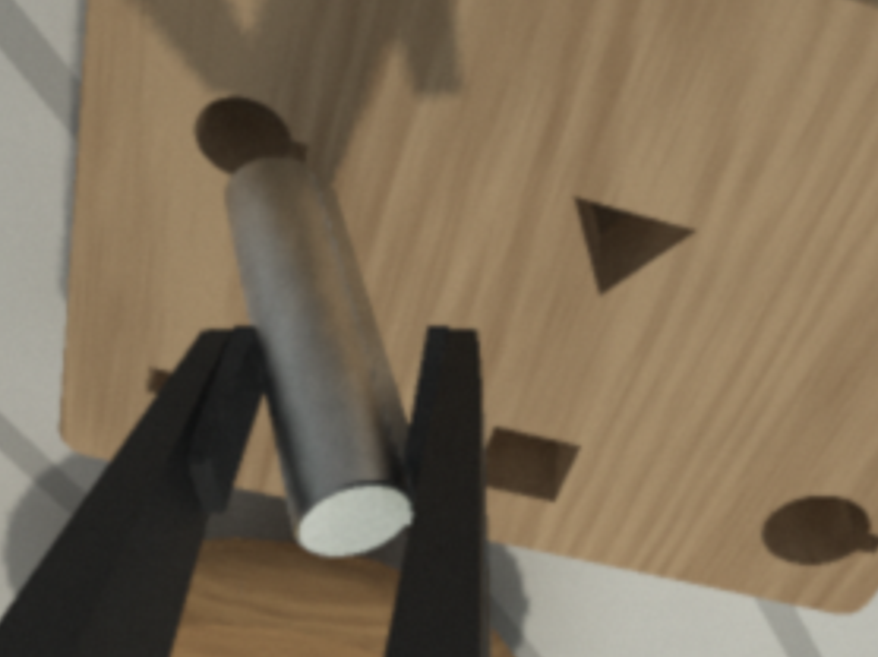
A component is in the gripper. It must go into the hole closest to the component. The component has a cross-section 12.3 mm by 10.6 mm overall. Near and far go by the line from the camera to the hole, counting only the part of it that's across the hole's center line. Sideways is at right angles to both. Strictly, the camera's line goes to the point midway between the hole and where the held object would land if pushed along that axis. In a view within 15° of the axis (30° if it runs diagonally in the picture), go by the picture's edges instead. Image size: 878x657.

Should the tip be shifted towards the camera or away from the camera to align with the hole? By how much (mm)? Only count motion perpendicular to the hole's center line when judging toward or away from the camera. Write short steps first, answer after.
Tip at (271, 192), hole at (243, 138)
Gap along the axis ≈ 3.7 mm
Pushed straight in, it lands at (278, 174)
Its miss has a component of 19.0 px away from the camera
Scale that way ≈ 6.95 px/mm
Offset = 19.0 / 6.95 = 2.7 mm
So: 2.7 mm towards
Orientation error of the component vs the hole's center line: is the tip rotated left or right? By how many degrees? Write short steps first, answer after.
Tip at (271, 192)
30 mm back along its center line: (319, 382)
If it were straight, that would be at (200, 371)
The difference has a component of 115.1 px right
At about 10.67 px/mm, that's 115.1 / 10.67 = 10.8 mm
Its rear end leans asin(10.8 / 30) = 21° that way, so its tip points left
So: 21° left
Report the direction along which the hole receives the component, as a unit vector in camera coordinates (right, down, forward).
[0.00, -0.62, 0.78]
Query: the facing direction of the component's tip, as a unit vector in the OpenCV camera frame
[-0.35, -0.67, 0.66]
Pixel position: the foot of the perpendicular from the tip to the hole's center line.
(235, 156)
